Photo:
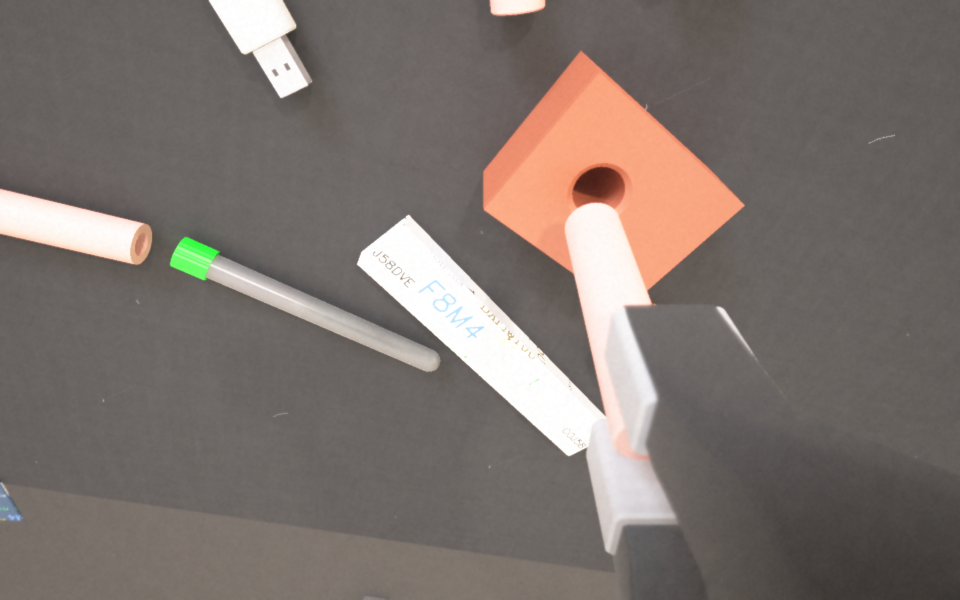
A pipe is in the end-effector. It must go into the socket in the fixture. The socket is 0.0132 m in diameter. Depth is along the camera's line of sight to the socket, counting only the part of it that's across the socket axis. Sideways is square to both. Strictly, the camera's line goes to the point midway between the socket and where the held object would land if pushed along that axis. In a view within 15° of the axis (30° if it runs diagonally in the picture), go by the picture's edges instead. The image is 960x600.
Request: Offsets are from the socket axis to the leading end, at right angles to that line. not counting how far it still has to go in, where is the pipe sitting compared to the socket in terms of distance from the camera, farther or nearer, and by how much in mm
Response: farther, 0.9 mm
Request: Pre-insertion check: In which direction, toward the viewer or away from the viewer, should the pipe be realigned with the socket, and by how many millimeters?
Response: Toward the viewer, 0.9 mm
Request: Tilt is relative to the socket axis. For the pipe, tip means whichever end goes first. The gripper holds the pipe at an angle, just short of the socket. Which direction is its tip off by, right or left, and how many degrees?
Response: Right, 2.7 degrees
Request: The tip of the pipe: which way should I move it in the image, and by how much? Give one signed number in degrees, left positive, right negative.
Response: 2.7°
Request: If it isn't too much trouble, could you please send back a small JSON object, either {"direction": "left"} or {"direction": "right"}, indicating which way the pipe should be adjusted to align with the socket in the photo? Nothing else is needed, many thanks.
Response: {"direction": "right"}
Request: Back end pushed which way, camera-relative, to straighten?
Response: Toward the camera.
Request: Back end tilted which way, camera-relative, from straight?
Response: Away from the camera.
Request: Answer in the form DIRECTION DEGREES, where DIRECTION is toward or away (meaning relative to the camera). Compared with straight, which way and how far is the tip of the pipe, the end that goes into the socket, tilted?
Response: toward 6.1
